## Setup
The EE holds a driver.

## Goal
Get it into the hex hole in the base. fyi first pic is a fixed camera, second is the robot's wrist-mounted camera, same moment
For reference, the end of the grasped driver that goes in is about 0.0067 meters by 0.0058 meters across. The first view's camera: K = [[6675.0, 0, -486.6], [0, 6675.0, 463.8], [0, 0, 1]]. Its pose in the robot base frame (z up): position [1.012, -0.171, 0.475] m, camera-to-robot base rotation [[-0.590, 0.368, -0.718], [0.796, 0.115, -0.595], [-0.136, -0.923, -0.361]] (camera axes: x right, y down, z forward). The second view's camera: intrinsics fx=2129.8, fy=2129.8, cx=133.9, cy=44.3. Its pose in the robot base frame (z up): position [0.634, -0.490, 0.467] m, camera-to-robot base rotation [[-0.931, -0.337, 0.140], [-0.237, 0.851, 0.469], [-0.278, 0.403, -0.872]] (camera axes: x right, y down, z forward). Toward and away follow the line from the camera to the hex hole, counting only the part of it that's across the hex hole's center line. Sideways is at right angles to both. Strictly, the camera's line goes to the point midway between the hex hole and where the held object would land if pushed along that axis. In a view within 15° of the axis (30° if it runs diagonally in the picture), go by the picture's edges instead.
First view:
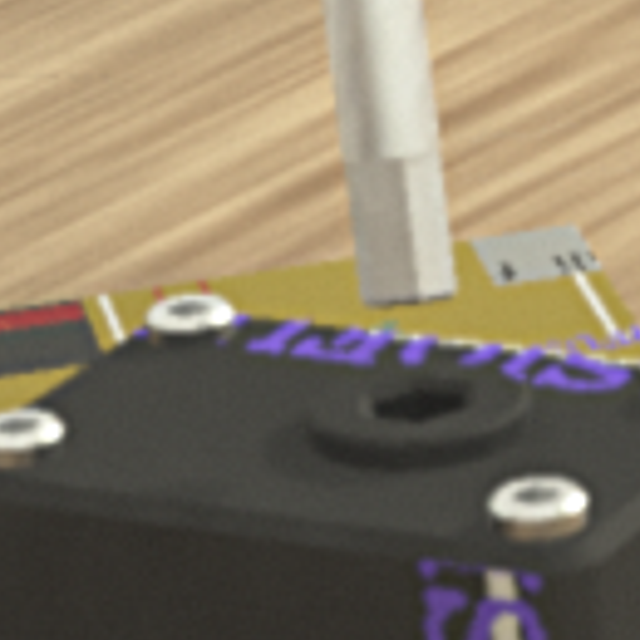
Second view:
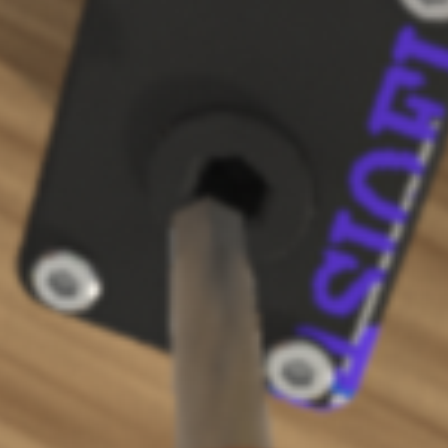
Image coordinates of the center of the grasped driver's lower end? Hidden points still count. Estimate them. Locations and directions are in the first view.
(409, 302)
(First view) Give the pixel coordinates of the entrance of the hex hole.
(417, 399)
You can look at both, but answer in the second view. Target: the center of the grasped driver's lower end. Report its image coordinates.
(206, 231)
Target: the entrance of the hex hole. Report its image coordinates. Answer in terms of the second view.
(227, 192)
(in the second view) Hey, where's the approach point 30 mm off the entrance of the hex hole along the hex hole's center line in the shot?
(132, 376)
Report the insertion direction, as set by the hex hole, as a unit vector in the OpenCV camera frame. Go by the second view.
[0.28, -0.40, 0.87]
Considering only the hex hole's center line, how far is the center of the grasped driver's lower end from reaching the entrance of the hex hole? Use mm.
7 mm
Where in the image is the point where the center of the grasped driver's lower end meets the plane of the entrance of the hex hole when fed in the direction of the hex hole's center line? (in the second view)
(226, 192)
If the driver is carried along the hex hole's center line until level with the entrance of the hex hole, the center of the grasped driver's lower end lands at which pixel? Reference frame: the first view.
(418, 399)
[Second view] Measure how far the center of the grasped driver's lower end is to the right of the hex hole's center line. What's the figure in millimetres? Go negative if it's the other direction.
0
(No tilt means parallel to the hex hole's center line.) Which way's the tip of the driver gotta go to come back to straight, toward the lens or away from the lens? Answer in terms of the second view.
Toward
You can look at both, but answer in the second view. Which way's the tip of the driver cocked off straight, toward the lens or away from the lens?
Away
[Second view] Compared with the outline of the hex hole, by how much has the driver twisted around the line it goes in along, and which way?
Anticlockwise, 15°.
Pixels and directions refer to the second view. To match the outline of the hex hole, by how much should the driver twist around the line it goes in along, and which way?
Clockwise, 15°.
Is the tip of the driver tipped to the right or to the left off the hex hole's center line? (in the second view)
Left
